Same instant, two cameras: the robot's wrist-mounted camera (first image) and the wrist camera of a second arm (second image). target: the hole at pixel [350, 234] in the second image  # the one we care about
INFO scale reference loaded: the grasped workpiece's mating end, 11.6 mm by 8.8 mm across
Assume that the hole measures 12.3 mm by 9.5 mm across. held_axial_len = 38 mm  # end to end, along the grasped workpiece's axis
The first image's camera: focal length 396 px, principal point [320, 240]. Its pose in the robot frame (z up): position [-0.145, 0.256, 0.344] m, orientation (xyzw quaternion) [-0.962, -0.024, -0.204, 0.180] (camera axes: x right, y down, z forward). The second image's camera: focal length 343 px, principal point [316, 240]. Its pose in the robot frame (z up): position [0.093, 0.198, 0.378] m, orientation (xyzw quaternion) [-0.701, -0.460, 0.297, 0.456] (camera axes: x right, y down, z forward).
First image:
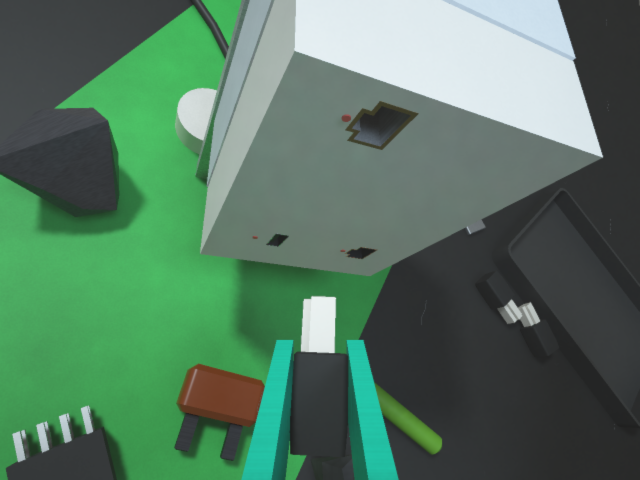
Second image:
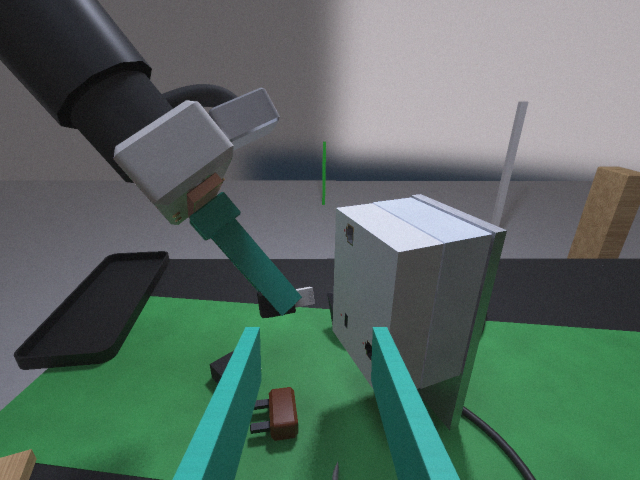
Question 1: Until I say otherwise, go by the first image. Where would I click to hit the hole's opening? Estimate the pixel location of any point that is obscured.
[381, 127]
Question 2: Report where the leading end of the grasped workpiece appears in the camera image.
[323, 301]
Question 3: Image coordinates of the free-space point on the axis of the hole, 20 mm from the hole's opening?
[386, 208]
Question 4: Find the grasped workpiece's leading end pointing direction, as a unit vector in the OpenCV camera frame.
[0.04, -0.92, 0.38]
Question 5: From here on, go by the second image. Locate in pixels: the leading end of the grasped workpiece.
[312, 295]
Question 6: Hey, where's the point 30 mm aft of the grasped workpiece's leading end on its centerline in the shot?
[271, 303]
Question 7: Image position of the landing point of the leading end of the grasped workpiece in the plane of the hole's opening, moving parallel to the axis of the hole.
[350, 286]
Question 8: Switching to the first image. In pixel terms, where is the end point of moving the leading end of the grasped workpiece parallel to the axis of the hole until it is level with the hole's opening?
[323, 205]
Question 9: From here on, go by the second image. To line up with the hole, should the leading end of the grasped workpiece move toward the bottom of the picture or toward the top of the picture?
up
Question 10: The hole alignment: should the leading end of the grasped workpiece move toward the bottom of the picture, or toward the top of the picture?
up
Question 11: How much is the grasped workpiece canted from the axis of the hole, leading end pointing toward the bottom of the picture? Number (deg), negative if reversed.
1
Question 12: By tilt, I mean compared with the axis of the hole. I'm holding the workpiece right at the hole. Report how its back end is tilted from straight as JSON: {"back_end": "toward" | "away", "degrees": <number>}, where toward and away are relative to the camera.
{"back_end": "away", "degrees": 2}
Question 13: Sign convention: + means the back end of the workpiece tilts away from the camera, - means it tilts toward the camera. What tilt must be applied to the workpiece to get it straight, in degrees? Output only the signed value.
-2
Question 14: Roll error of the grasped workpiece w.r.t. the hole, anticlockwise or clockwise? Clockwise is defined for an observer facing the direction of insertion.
anticlockwise
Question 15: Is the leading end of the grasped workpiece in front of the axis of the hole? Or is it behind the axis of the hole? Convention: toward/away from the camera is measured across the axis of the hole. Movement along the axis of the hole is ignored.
behind
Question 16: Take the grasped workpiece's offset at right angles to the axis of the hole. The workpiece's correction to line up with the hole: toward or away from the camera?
Toward
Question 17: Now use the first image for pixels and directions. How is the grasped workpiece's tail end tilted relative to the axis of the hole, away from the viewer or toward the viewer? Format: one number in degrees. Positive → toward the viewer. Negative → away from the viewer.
1
